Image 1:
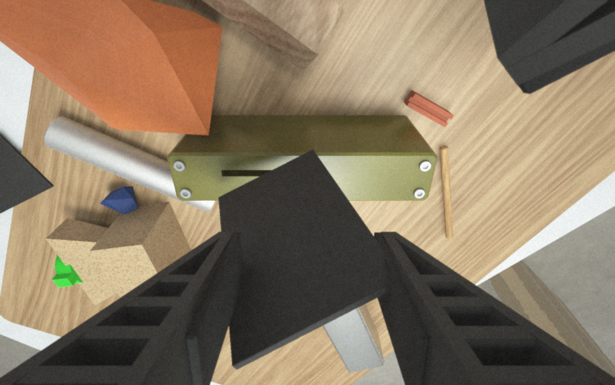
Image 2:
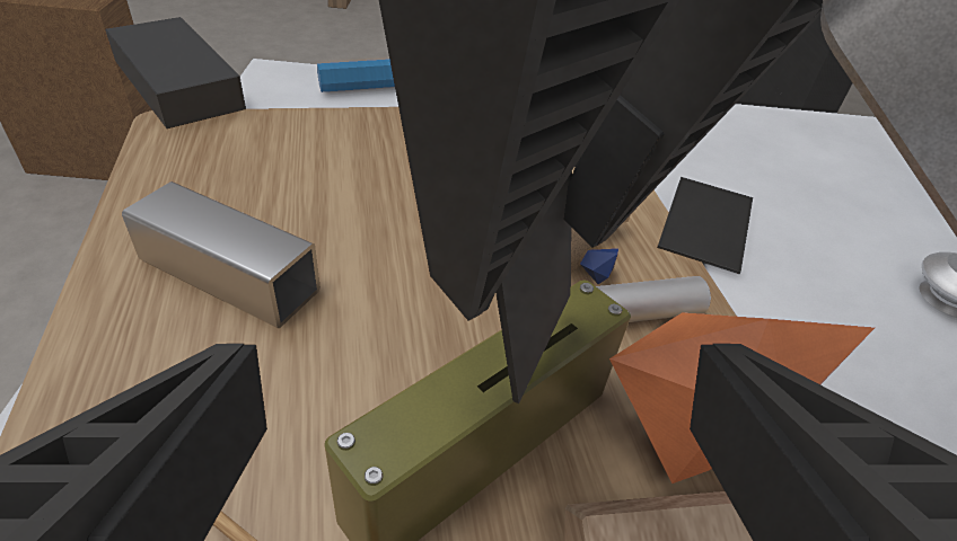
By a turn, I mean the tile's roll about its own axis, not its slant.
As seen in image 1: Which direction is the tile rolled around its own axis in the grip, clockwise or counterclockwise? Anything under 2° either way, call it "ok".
Counterclockwise

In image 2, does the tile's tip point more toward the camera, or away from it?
Away

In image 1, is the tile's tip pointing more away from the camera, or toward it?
Away

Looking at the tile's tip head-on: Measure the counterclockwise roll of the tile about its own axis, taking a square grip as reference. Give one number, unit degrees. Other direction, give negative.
-22.5
